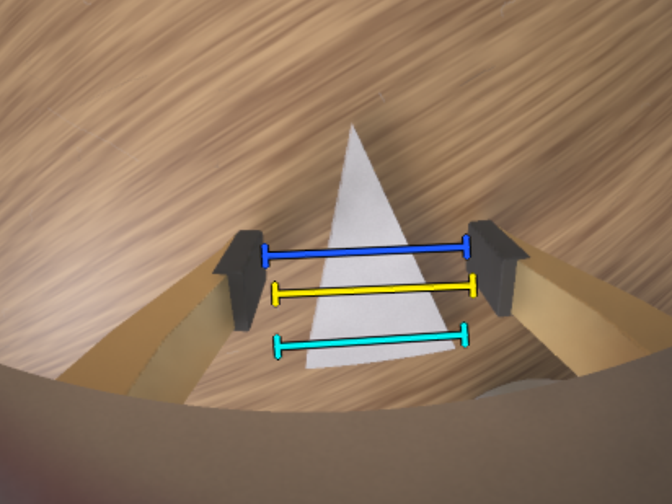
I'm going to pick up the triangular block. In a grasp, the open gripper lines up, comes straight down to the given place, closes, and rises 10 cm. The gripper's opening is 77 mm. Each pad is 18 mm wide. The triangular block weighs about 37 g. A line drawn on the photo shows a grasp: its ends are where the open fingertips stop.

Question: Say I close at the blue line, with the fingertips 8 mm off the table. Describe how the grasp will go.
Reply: It's held firmly, and lifts cleanly.
